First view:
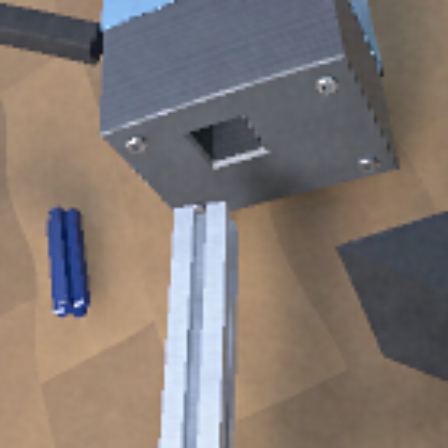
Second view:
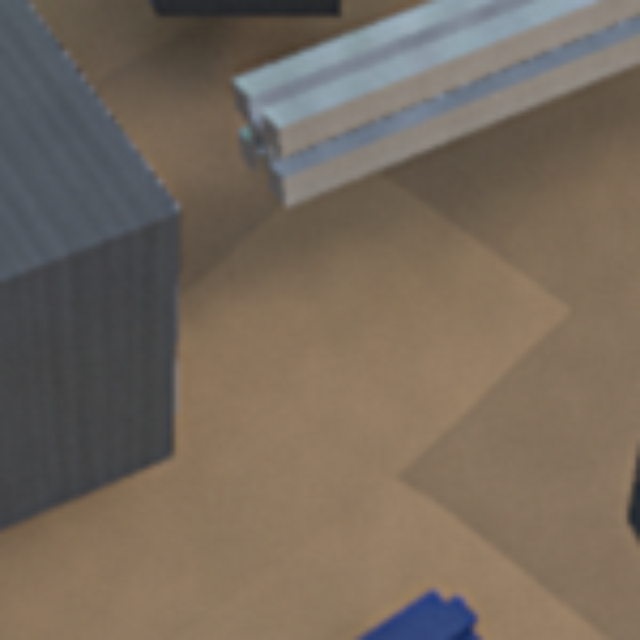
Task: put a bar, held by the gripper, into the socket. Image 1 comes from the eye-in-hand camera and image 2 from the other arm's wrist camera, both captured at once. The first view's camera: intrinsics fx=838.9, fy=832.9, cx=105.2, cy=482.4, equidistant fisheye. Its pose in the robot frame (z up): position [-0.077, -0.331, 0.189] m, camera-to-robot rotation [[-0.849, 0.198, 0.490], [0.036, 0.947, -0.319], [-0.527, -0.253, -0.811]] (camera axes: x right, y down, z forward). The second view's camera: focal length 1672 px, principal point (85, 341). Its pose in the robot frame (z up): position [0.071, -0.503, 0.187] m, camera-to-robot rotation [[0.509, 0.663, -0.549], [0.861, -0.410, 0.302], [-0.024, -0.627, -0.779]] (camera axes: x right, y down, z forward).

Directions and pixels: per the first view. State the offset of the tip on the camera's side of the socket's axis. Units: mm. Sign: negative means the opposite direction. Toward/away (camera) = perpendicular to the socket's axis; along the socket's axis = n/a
-2.0

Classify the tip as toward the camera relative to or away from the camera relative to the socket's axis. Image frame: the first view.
away

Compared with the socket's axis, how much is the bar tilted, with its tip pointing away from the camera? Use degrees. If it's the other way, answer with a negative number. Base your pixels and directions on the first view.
2.6

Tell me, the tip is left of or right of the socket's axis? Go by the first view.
left

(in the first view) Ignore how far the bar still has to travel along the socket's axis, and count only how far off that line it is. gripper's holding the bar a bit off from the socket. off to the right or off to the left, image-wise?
to the left

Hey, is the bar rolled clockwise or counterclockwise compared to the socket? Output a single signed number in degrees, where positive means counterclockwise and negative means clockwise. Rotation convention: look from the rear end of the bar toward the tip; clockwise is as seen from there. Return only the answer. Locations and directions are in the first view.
-10.5

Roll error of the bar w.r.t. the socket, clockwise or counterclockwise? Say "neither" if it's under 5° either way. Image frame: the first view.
clockwise
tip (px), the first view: (207, 220)
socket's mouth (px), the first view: (227, 143)
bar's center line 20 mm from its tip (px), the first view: (204, 307)
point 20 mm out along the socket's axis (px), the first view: (232, 222)
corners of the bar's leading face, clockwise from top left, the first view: (174, 208), (225, 201), (238, 231), (189, 238)
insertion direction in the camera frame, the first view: [0.03, -0.96, 0.28]
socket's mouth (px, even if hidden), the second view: (80, 169)
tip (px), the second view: (259, 143)
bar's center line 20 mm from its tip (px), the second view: (428, 75)
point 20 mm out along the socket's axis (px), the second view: (252, 106)
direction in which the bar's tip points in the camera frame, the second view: [-0.91, 0.38, -0.19]
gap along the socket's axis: 17.8 mm
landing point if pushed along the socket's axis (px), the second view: (103, 202)
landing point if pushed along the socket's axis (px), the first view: (204, 150)
